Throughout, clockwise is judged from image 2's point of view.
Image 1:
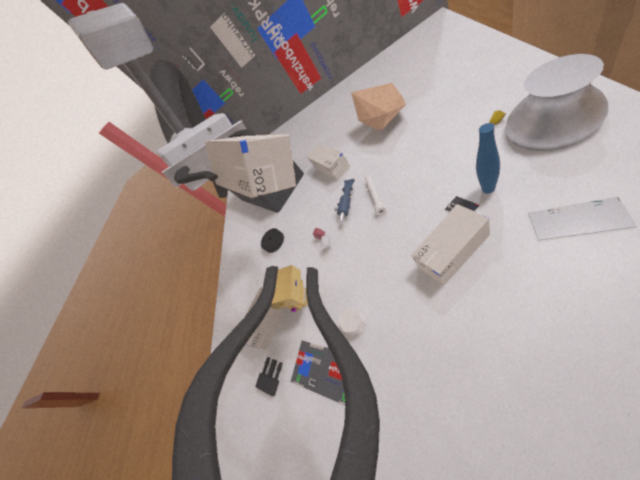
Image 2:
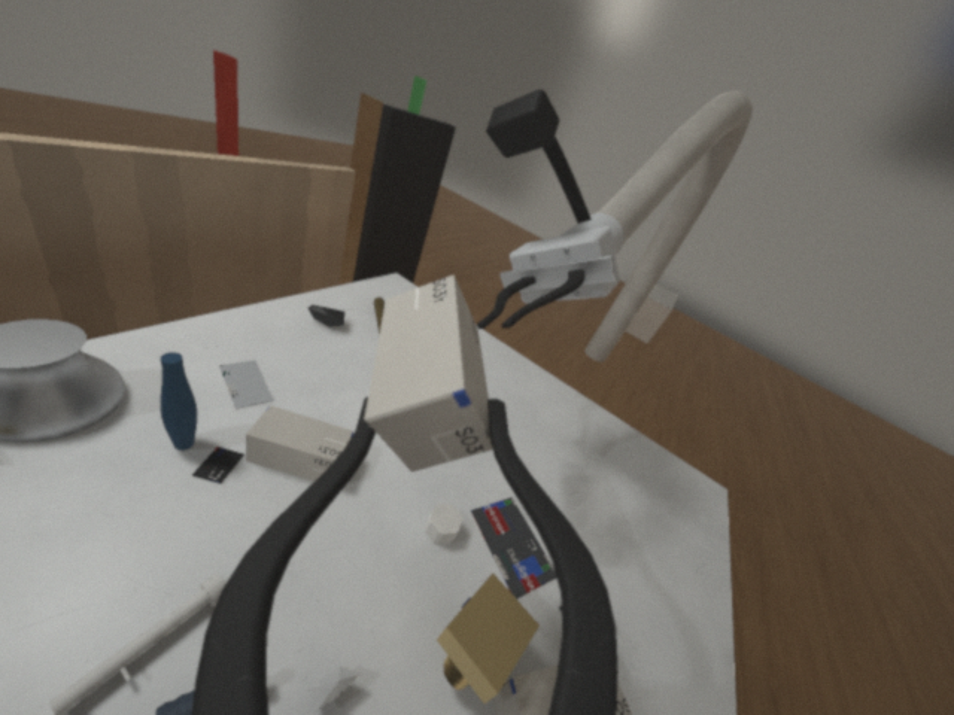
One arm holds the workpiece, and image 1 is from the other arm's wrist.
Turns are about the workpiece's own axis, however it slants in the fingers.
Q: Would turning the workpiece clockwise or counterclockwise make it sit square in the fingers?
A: clockwise

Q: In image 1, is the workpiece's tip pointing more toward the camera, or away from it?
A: toward
